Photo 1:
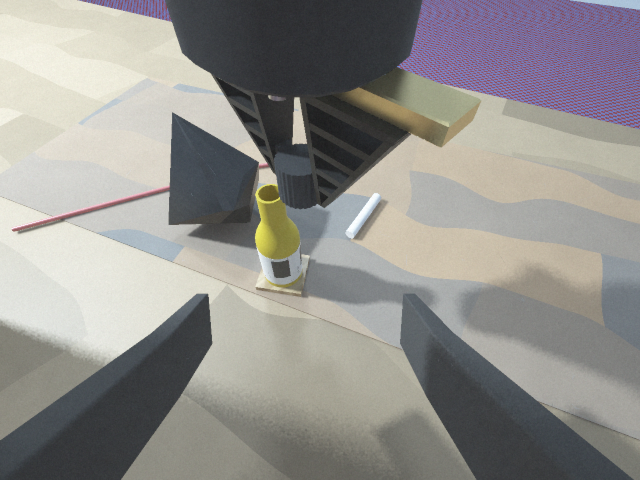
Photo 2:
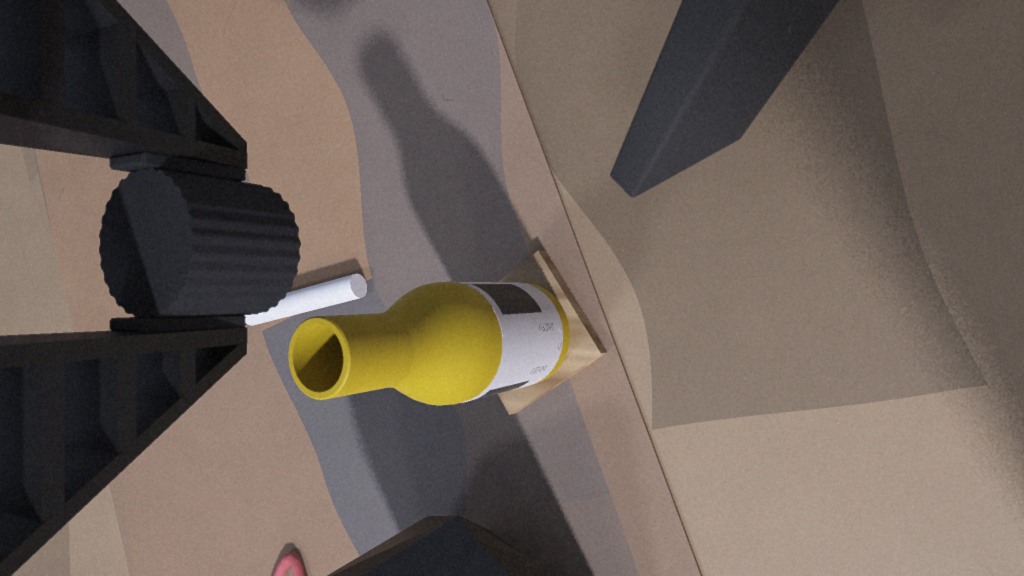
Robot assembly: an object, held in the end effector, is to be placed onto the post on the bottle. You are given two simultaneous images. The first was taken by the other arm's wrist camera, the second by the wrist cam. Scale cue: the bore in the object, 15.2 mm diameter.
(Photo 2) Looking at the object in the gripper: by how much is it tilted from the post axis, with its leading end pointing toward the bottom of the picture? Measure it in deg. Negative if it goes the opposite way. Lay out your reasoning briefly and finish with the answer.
Leading end at (253, 249)
10 mm back along its center line: (196, 246)
If it were straight, that would be at (196, 246)
The difference has a component of 0.0 px toward the bottom of the picture
At about 7.04 px/mm, that's 0.0 / 7.04 = 0.0 mm
Its back end leans asin(0.0 / 10) = 0° that way
Answer: 0
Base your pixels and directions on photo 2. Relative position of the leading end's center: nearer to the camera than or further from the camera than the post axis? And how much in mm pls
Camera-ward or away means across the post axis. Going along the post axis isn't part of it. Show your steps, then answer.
Photo 2: leading end at (253, 249), post at (317, 358)
Photo 1: leading end at (301, 192), post at (269, 193)
Let g be the gap along the axis, d the offset away from photo 2's camera, and s the offset downward in photo 2
s ≈ -17.4 mm
In photo 2 it looks 7.8 mm out along the axis: 0.7 g + 0.71 d + 0.07 s = 7.8
In photo 1 it looks 13.7 mm across the axis (right is positive): 0.81 d - 0.58 s = 13.7
Solving: g = 8.4 mm, d = 4.5 mm
Answer: Further, 4.5 mm
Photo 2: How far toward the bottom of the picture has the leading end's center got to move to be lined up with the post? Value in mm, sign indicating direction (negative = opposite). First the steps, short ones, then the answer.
Leading end at (253, 249), post at (317, 358)
Gap along the axis ≈ 8.5 mm
Pushed straight on, it lands at (295, 252)
Its miss has a component of 106.6 px toward the top of the picture
Scale that way ≈ 6.14 px/mm
Offset = 106.6 / 6.14 = 17.4 mm
Answer: 17.4
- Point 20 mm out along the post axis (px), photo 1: (263, 159)
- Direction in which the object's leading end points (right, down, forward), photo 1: [0.00, 0.60, 0.80]
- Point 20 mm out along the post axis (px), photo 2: (211, 370)
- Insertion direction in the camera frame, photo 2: [0.49, 0.00, 0.87]
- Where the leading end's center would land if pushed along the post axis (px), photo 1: (302, 205)
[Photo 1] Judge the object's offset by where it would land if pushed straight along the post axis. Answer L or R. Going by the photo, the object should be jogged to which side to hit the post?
L
